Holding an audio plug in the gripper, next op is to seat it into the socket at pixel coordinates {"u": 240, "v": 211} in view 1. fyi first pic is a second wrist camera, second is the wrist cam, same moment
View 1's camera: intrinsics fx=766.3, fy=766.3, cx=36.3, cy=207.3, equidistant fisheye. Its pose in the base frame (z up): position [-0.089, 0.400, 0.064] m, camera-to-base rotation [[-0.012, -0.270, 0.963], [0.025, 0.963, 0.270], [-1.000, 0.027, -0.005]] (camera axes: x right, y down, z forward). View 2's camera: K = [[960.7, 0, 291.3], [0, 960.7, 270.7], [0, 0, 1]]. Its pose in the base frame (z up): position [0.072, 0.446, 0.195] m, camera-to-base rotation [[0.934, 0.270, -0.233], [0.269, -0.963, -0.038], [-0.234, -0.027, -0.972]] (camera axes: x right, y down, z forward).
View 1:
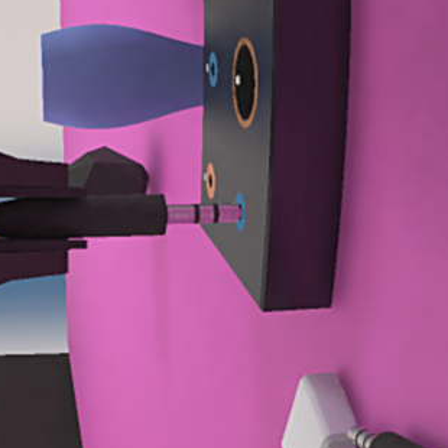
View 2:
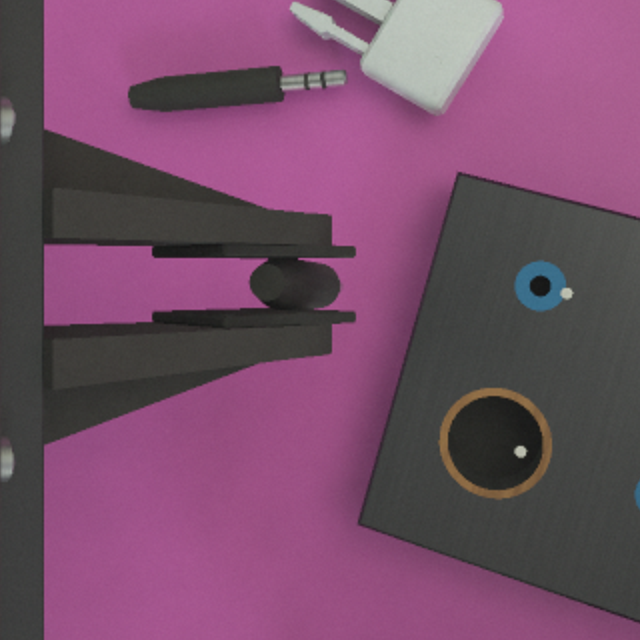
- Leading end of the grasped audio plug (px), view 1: (239, 212)
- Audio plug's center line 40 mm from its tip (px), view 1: (16, 218)
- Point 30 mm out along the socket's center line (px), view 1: (110, 215)
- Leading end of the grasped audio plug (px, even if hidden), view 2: (334, 286)
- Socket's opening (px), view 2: (540, 286)
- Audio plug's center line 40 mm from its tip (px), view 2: (279, 283)
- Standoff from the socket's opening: 10.0 mm
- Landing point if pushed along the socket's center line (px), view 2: (344, 287)
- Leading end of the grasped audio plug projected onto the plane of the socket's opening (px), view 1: (291, 210)

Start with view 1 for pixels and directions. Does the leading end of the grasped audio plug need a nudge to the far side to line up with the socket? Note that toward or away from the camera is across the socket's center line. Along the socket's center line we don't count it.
Yes

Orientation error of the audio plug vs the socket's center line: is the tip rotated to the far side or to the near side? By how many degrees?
0 deg

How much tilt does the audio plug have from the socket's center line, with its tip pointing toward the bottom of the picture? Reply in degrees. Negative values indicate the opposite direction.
0

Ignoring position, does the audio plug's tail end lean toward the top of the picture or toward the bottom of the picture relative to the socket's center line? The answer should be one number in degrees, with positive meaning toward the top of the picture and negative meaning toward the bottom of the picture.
0

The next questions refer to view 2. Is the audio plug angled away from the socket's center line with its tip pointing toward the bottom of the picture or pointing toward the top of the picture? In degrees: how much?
0 deg

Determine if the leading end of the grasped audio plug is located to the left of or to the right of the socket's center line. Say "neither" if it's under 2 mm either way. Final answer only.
Left
